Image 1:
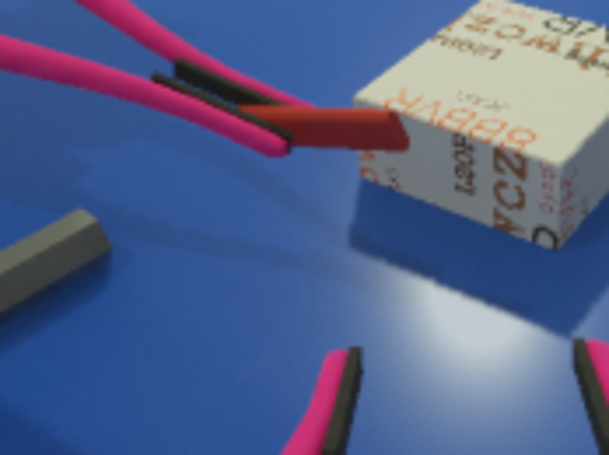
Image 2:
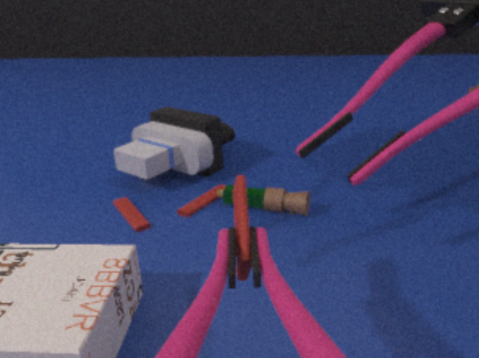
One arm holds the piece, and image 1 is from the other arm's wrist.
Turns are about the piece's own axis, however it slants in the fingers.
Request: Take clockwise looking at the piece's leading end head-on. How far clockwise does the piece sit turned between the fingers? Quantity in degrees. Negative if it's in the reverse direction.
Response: -13
